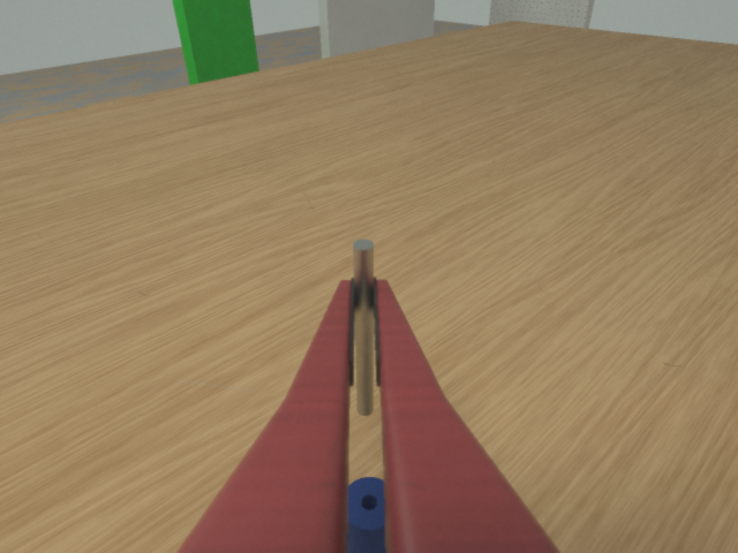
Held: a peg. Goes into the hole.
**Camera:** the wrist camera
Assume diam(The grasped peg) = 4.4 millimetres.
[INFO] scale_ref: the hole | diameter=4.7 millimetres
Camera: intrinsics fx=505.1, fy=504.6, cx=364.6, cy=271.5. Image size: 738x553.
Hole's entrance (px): (369, 502)
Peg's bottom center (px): (365, 409)
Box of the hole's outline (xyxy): [361, 494, 377, 509]
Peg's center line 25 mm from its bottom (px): (364, 339)
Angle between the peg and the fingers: 90 degrees
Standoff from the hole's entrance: 31.5 mm
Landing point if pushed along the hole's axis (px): (367, 480)

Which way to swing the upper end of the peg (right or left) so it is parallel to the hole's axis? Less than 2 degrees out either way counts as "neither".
neither

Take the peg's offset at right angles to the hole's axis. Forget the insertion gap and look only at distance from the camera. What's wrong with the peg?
Too far from the camera.

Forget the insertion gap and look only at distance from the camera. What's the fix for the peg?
Move it toward the camera.
